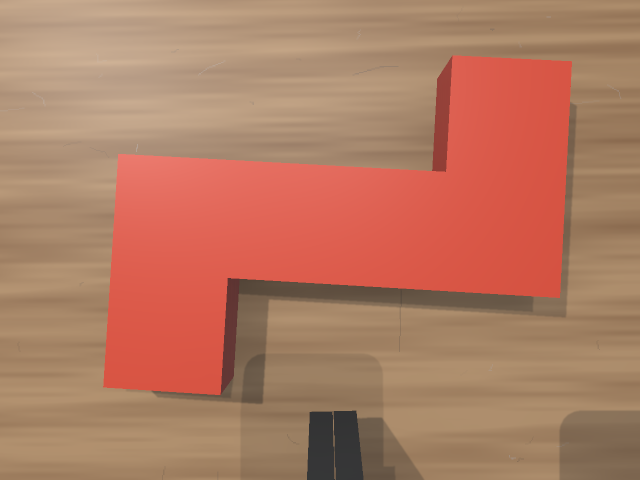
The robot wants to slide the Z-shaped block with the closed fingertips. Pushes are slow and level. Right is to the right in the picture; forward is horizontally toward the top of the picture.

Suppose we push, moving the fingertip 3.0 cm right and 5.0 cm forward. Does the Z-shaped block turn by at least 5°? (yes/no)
yes

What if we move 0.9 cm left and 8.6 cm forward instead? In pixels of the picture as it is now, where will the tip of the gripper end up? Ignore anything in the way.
(294, 73)

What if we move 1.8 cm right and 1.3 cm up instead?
(422, 458)
